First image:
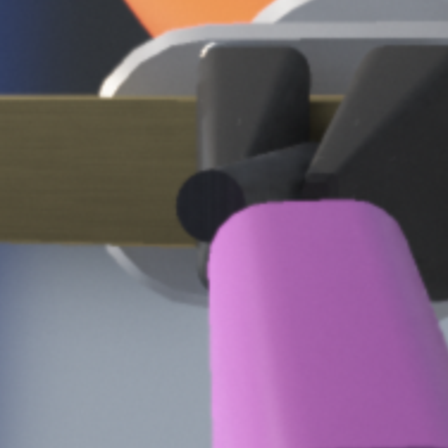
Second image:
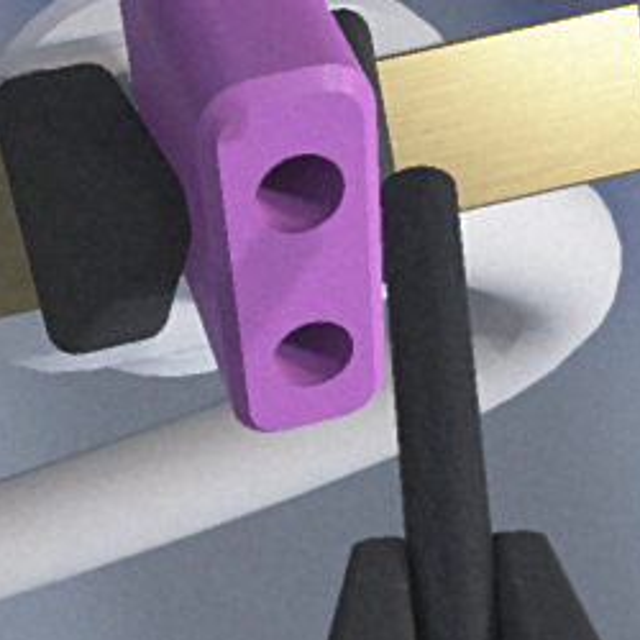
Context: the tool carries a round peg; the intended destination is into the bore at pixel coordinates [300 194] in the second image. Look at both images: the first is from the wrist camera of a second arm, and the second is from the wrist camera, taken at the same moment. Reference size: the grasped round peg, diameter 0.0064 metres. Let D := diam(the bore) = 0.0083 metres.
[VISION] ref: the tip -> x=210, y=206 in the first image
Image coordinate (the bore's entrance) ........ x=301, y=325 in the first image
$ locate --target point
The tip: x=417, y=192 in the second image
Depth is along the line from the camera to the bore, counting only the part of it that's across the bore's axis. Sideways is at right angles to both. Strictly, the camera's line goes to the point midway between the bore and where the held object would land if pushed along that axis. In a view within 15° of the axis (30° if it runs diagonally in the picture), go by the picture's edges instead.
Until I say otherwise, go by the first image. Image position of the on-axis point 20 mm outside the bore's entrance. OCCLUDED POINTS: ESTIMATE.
x=284, y=242
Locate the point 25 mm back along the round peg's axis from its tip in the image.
x=262, y=187
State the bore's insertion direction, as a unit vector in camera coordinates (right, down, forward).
[0.03, 0.53, -0.85]
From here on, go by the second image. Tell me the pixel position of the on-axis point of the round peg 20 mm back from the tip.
x=436, y=402
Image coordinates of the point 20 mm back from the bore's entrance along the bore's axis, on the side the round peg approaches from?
x=365, y=338
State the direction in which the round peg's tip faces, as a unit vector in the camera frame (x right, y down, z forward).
[-0.04, -0.91, 0.42]
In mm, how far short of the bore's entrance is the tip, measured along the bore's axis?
12 mm
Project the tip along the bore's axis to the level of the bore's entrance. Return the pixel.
x=375, y=112
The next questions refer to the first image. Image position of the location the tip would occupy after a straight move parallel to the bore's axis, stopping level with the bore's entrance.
x=214, y=254
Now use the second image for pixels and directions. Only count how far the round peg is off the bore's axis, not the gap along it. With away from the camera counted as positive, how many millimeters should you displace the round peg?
4 mm
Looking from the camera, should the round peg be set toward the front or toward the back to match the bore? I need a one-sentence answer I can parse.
It should be set toward the back.
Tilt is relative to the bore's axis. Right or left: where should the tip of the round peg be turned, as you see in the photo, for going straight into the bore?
left
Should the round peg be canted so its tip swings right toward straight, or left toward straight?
Left
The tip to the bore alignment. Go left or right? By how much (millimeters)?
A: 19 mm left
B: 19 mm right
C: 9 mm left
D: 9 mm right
C
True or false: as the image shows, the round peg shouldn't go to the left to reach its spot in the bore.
False
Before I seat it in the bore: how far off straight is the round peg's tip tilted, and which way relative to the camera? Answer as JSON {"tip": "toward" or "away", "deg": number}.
{"tip": "toward", "deg": 9}
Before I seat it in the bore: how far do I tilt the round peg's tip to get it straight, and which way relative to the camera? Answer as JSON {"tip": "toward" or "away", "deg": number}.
{"tip": "away", "deg": 9}
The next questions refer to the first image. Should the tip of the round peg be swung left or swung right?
It should be swung right.
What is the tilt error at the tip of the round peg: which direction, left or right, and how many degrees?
Left, 12°
